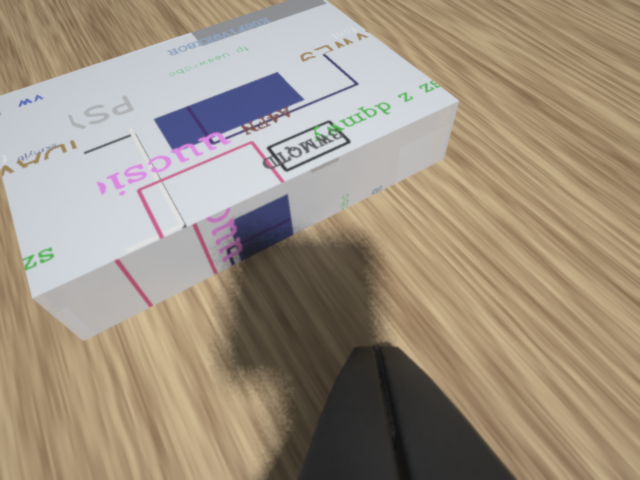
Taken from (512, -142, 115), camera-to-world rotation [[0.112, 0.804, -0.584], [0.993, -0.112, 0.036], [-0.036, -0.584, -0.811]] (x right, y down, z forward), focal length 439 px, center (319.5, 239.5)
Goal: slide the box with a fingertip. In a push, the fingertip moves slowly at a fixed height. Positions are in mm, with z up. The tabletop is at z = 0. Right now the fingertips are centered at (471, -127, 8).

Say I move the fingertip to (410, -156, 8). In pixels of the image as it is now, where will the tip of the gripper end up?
(257, 186)

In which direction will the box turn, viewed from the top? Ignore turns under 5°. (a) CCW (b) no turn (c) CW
b

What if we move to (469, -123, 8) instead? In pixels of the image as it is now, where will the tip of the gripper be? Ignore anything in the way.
(391, 341)
